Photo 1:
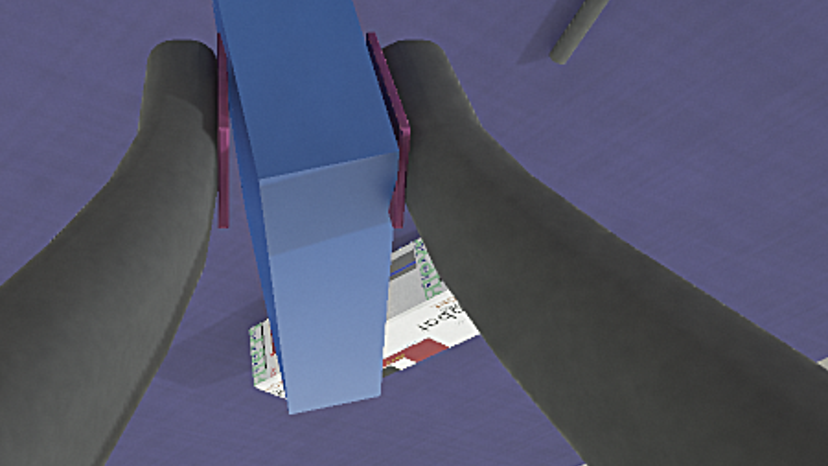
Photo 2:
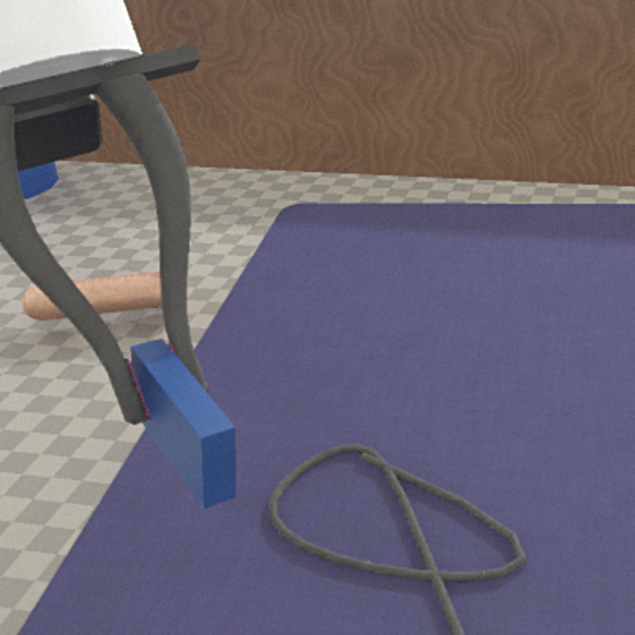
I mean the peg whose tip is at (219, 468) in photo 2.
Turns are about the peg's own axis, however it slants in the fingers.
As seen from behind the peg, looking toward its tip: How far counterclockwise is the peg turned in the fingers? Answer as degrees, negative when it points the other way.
10
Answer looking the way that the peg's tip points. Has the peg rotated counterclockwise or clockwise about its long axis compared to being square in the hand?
Counterclockwise
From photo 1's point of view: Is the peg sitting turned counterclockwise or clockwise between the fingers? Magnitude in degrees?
Counterclockwise, 10°
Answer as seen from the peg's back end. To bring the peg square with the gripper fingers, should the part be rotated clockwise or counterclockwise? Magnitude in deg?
Clockwise, 10°
